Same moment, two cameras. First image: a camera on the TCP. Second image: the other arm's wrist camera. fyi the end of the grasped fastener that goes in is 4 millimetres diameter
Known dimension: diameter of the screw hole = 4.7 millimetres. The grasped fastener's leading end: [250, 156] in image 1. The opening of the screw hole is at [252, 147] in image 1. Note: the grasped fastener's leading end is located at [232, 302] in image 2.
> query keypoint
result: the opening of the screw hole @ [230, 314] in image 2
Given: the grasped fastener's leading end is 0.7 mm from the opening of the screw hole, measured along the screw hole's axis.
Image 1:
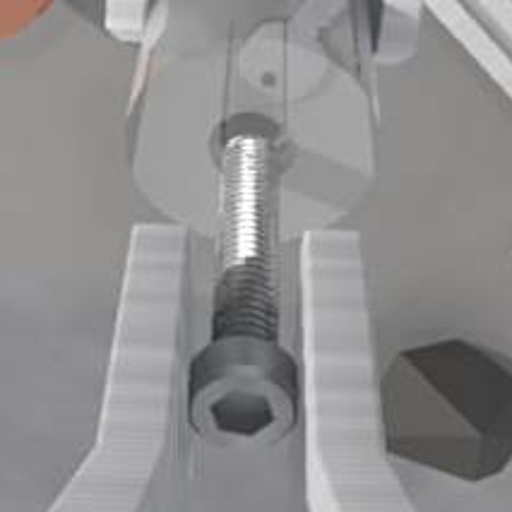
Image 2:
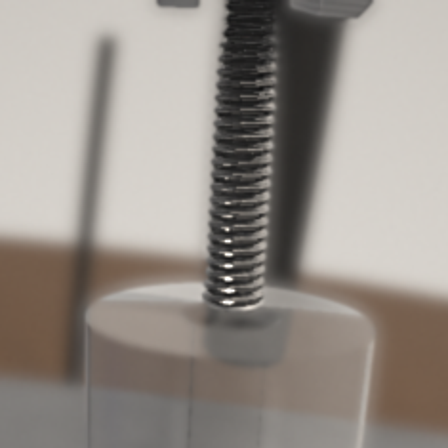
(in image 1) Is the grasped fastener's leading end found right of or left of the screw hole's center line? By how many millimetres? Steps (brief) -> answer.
Tip at [250, 156], screw hole at [252, 147]
Gap along the axis ≈ 0.7 mm
Pushed straight in, it lands at [251, 150]
Its miss has a component of 1.4 px left
Scale that way ≈ 14.06 px/mm
Offset = 1.4 / 14.06 = 0.1 mm
Answer: left, 0.1 mm
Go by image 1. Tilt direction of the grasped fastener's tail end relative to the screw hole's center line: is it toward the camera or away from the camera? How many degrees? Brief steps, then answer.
If it were straight, the grasped fastener would be seen about 37° from end-on
It's seen about 31° from end-on
Its tail end leans 37 - 31 = 6° toward the camera, so its tip points away from the camera
Answer: toward, 6°
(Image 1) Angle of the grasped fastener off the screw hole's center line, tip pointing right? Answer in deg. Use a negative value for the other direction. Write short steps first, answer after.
Tip at [250, 156]
20 mm back along its center line: [244, 339]
If it were straight, that would be at [241, 366]
The difference has a component of 2.3 px right
At about 17.45 px/mm, that's 2.3 / 17.45 = 0.1 mm
Its tail end leans asin(0.1 / 20) = 0° that way
Answer: 0
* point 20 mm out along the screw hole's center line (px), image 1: [243, 354]
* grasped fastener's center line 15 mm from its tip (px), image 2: [246, 63]
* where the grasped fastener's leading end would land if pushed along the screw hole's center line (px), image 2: [232, 313]
